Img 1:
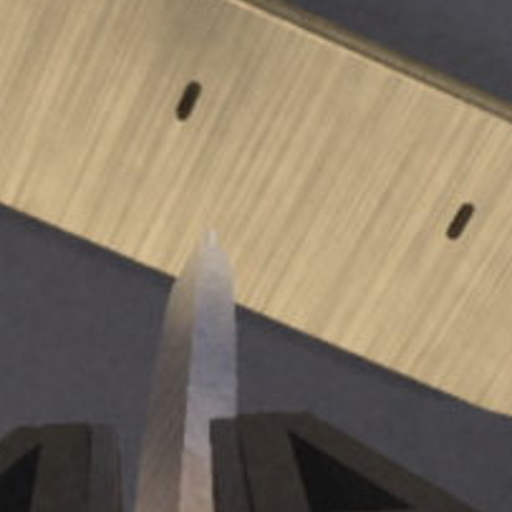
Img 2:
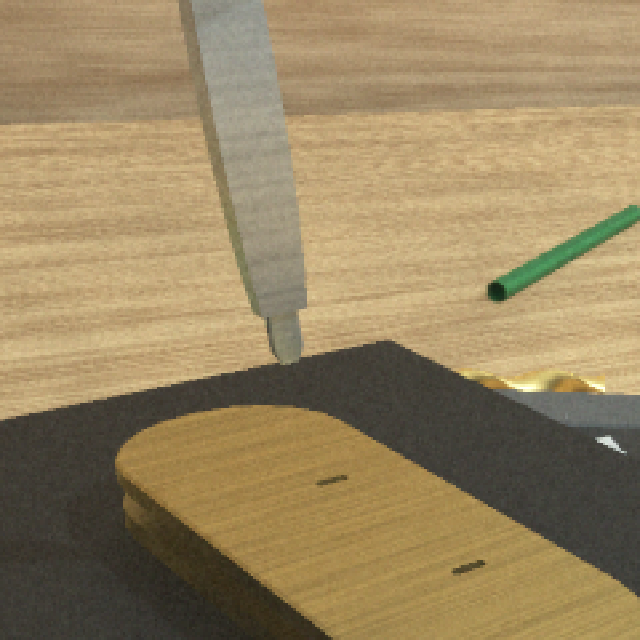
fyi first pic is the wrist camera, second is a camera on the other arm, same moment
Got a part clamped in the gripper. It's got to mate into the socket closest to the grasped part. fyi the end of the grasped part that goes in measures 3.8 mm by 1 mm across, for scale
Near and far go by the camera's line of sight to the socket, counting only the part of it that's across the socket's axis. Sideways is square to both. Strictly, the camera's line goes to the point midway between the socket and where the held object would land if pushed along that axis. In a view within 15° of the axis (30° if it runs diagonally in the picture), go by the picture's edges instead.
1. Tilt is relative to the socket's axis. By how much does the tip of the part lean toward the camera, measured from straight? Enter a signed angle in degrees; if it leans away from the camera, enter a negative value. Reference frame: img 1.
4°

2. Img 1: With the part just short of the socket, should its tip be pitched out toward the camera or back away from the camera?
Back away from the camera

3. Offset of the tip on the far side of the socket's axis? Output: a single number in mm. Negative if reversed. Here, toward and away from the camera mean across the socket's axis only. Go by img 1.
+6.8

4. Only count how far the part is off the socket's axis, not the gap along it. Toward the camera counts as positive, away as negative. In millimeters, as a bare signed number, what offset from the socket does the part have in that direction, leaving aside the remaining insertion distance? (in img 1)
-6.8

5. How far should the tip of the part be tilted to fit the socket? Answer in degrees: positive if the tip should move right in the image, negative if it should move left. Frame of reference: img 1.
-2°

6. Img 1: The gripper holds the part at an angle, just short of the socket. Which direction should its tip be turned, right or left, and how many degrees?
Left, 2 degrees

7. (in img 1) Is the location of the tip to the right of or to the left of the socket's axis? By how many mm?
1.5 mm right

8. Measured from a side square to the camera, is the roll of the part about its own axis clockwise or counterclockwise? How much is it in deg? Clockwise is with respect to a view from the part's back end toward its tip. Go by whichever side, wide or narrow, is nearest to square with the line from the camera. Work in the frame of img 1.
24° clockwise
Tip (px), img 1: [202, 236]
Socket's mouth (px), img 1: [188, 101]
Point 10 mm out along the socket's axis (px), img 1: [187, 133]
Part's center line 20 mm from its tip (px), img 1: [193, 354]
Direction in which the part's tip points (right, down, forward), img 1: [0.10, -0.45, 0.89]
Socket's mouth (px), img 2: [332, 480]
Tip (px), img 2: [290, 362]
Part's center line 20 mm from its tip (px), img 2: [257, 191]
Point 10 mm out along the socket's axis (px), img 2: [324, 407]
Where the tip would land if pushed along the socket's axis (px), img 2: [306, 503]
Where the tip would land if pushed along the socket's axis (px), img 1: [202, 165]

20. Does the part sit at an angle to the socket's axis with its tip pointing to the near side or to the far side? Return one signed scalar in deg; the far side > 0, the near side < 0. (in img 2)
+2

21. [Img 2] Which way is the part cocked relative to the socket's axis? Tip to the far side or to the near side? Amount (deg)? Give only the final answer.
2° to the far side
